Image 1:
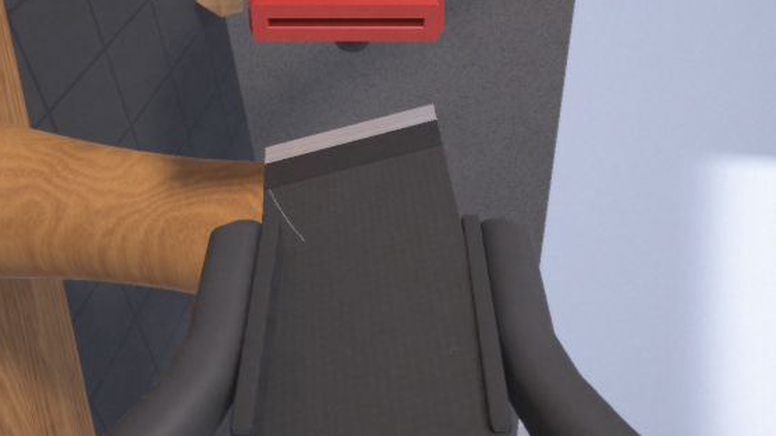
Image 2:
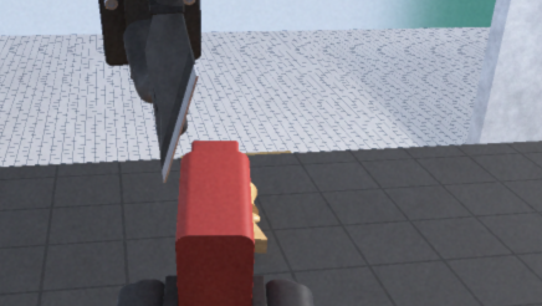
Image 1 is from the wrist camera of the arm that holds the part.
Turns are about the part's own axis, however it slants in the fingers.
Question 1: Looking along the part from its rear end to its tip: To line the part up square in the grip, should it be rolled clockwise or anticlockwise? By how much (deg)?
Clockwise, 15°
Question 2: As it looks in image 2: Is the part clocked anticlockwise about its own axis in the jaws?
No
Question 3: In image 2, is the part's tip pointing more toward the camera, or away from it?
Toward
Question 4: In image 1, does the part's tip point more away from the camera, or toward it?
Away
